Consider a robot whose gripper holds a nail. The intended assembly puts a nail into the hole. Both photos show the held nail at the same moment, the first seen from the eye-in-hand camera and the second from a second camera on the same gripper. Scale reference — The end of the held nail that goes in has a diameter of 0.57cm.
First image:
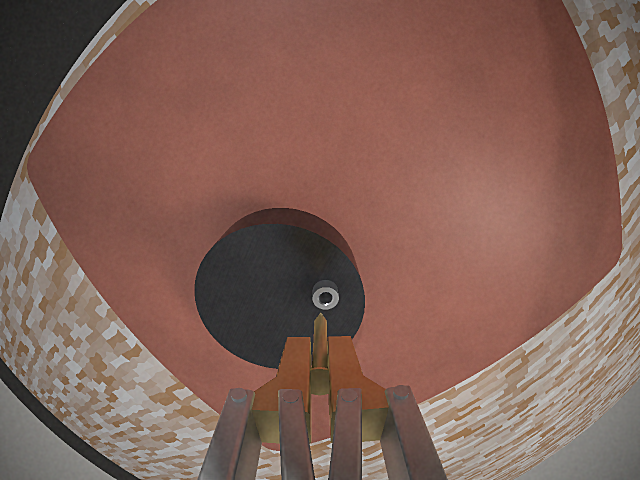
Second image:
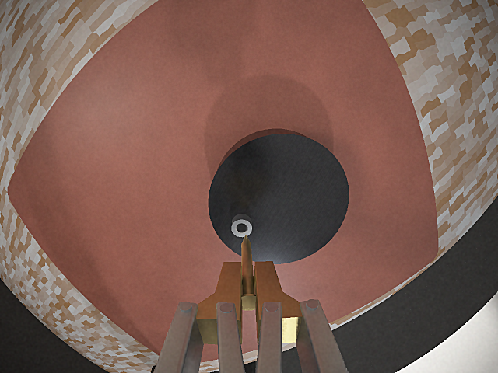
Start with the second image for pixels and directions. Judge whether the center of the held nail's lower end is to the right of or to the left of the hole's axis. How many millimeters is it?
right, 2.7 mm
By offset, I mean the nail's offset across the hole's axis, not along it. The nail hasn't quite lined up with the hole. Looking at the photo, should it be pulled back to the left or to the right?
It should be pulled back to the left.
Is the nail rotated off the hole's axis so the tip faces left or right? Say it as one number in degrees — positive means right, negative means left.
-2
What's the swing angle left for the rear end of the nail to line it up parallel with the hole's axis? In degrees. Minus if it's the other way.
+2
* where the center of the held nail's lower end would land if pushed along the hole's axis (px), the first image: x=320, y=301
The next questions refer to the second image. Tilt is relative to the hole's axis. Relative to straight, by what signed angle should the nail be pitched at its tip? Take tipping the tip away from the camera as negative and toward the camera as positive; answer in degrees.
-6°
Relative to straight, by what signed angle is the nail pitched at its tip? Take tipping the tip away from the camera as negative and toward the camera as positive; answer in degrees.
+6°
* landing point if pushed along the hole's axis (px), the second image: x=245, y=226
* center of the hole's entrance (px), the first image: x=325, y=298
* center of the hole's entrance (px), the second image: x=241, y=228
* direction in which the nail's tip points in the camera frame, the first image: [0.01, -0.25, 0.97]
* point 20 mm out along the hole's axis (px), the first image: x=327, y=321
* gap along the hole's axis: 11.3 mm
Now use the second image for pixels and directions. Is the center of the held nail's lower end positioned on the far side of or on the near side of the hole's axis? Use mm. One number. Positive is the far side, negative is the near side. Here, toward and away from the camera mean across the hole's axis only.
-1.6
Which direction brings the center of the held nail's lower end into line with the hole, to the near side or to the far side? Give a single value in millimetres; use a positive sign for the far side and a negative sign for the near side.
+1.6
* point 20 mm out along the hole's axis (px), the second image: x=241, y=246
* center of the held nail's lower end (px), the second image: x=245, y=235
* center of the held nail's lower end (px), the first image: x=320, y=313
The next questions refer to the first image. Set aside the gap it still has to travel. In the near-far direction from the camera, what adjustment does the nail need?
Move it nearer the camera.
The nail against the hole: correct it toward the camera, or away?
toward the camera
